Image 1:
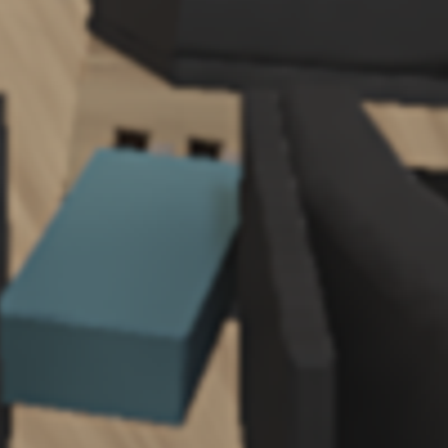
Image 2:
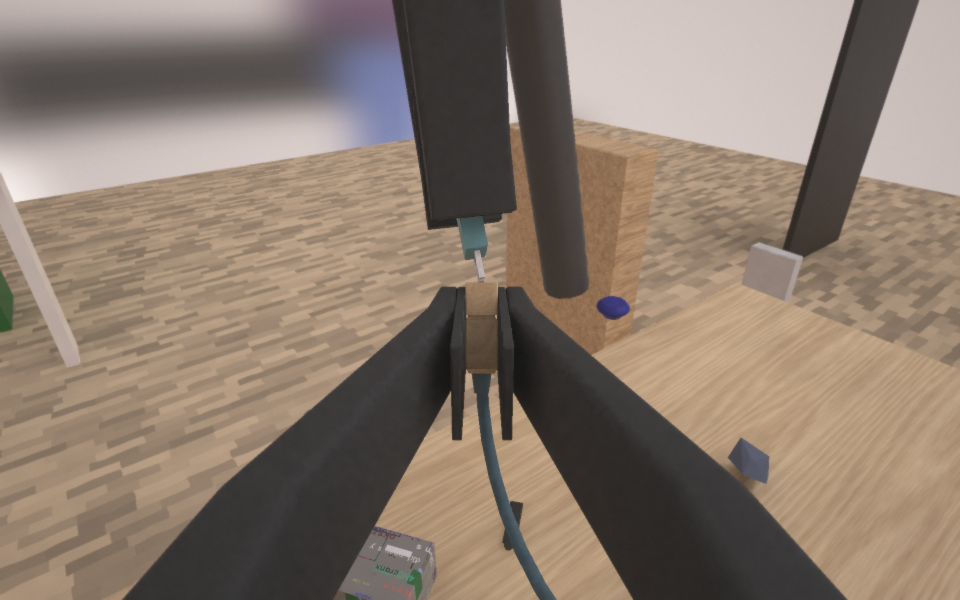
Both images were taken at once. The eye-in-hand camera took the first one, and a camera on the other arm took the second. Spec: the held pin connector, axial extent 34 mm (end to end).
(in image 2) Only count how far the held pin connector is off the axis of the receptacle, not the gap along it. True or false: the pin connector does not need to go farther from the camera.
False
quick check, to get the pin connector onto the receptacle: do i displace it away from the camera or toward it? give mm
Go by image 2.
away from the camera, 2.2 mm
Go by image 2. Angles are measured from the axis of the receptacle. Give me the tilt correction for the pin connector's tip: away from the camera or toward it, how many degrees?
Away from the camera, 9.9°
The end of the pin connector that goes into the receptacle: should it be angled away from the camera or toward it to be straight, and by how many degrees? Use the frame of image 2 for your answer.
Away from the camera, 9.9°
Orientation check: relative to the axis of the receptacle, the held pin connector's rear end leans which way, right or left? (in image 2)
left
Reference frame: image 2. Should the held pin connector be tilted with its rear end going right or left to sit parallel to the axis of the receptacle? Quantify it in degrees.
11.4° right
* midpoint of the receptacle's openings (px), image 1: [167, 151]
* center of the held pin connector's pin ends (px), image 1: [198, 157]
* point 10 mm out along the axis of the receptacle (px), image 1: [166, 180]
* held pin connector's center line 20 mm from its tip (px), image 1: [139, 271]
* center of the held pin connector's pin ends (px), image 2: [481, 280]
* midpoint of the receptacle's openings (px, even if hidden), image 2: [481, 283]
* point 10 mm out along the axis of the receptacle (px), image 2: [481, 246]
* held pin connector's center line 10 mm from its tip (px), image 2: [474, 244]
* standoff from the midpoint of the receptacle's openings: 0.8 mm
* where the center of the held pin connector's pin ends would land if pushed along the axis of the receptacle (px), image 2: [481, 283]
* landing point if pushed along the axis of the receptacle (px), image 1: [198, 155]
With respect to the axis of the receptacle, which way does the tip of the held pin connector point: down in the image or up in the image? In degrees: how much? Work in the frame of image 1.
10.0° up
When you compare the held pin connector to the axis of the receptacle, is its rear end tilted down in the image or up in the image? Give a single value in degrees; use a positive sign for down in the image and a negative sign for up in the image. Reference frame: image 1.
10.0
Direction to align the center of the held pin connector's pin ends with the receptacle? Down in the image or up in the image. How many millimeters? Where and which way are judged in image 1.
0.2 mm up
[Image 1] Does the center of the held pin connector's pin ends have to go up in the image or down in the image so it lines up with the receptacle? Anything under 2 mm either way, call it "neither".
neither
